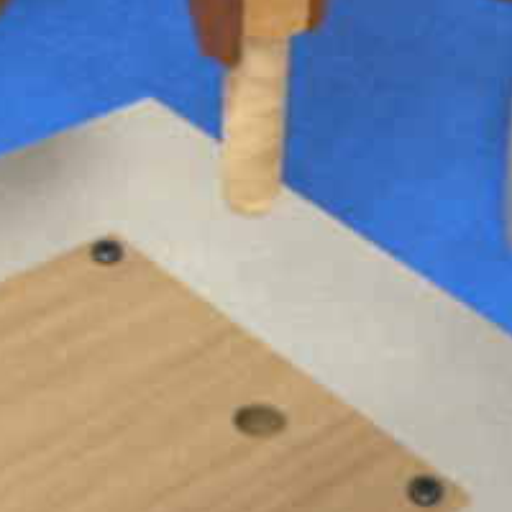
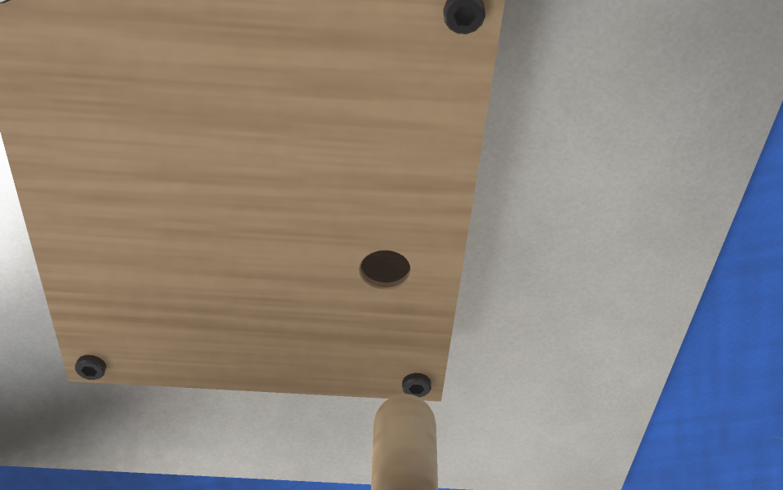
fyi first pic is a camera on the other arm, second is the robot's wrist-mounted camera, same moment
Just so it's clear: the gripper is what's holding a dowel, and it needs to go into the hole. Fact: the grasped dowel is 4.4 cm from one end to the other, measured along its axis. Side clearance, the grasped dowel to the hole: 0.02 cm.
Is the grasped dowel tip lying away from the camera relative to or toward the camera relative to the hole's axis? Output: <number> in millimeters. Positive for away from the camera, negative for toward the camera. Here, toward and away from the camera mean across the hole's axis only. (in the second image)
-7.2
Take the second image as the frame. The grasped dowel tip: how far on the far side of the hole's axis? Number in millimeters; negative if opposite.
-7.2
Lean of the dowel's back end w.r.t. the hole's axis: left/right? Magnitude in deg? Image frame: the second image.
0°
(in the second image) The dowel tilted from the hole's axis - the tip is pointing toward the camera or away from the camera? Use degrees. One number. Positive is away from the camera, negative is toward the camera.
0
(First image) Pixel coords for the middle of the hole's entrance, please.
[260, 417]
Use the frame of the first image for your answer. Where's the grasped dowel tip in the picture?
[250, 212]
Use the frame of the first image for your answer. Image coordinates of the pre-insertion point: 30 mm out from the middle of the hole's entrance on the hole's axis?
[267, 272]
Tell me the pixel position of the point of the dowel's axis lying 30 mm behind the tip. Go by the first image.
[257, 24]
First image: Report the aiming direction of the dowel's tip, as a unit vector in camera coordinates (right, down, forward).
[-0.13, 0.69, 0.71]
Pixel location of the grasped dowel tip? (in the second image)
[404, 401]
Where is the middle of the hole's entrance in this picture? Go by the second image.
[385, 270]
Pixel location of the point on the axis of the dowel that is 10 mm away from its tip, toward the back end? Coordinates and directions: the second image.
[404, 461]
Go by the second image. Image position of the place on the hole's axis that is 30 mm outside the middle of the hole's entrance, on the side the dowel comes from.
[381, 403]
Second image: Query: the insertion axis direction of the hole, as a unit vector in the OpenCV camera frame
[0.02, -0.65, 0.76]
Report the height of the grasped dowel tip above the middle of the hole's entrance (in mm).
35.3 mm
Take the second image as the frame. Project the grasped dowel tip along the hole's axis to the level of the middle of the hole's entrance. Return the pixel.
[405, 239]
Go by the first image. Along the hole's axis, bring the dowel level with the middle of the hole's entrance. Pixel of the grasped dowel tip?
[243, 386]
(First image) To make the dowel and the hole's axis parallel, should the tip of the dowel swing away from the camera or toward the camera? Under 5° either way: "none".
none
